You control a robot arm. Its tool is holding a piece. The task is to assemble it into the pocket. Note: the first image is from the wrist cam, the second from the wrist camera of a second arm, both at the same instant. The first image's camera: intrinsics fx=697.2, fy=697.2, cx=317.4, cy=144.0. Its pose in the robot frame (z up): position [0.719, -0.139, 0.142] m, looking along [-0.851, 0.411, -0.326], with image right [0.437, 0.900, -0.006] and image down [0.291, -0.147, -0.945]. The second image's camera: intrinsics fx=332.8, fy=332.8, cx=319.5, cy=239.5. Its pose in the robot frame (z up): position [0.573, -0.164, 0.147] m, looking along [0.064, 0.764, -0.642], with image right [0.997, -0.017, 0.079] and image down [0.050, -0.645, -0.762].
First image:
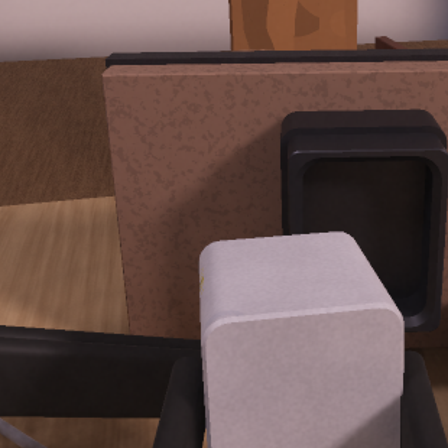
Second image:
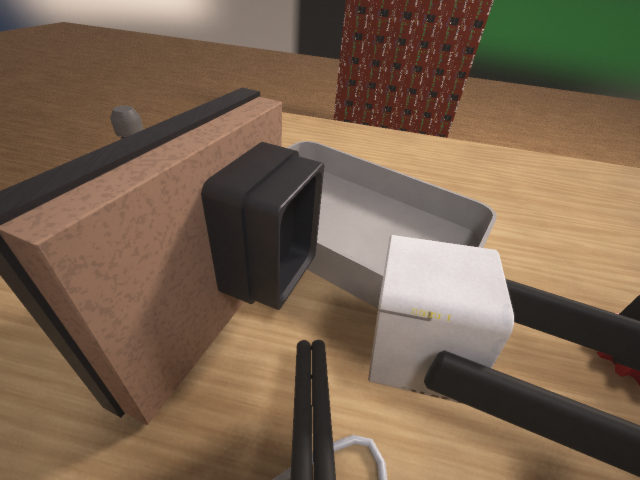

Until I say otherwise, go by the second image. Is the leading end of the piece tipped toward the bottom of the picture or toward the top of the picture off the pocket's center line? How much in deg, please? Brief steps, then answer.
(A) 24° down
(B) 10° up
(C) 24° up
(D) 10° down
Leading end at (378, 309)
30 mm back along its center line: (470, 326)
If it were straight, that would be at (467, 342)
The difference has a component of 15.6 px toward the top of the picture
At about 3.08 px/mm, that's 15.6 / 3.08 = 5.1 mm
Its rear end leans asin(5.1 / 30) = 10° that way, so its leading end points toward the bottom of the picture
Final answer: D
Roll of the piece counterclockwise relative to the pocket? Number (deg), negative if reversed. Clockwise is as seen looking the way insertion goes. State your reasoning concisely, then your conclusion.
Across its leading end, its midline runs from (372, 347) to (383, 278)
Matched to the pocket, that would run from (372, 347) to (383, 278)
So it's rolled about 0°
Final answer: 0
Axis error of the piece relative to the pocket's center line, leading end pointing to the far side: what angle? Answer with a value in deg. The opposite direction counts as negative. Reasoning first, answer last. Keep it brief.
Leading end at (378, 309)
30 mm back along its center line: (470, 326)
If it were straight, that would be at (467, 342)
The difference has a component of 0.6 px to the far side
At about 0.77 px/mm, that's 0.6 / 0.77 = 0.8 mm
Its rear end leans asin(0.8 / 30) = 2° that way, so its leading end points to the near side
Final answer: -2
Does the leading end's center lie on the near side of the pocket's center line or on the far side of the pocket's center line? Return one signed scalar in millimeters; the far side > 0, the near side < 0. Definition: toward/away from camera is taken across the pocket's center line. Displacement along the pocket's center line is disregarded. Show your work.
The second image: leading end at (378, 309), pocket at (301, 238)
The first image: leading end at (281, 336), pocket at (367, 246)
Let g be the gap along the axis, d the offset away from the second image's camera, and s the offset downward in the second image
s ≈ 15.7 mm
In the second image it looks 33.4 mm out along the axis: 0.95 g + 0.3 d - 0.02 s = 33.4
In the first image it looks 14.5 mm out along the axis: 0.47 g + 0.75 d + 0.47 s = 14.5
Solving: g = 40.5 mm, d = -15.9 mm
Final answer: -15.9
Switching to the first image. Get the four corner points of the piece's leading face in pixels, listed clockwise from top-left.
(200, 244), (353, 232), (354, 419), (212, 437)
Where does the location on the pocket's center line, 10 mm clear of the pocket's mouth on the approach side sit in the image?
(371, 264)
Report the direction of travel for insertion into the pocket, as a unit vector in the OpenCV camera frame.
[-0.04, -0.33, 0.94]
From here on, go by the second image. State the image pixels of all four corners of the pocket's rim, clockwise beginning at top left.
(321, 172), (313, 254), (282, 301), (283, 214)
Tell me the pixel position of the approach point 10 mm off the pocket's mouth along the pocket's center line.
(322, 245)
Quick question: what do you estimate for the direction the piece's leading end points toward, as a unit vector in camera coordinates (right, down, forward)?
[-0.97, -0.15, 0.21]
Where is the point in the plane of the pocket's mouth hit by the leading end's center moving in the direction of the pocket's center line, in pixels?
(276, 271)
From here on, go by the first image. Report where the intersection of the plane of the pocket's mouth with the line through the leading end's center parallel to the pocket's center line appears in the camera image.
(283, 247)
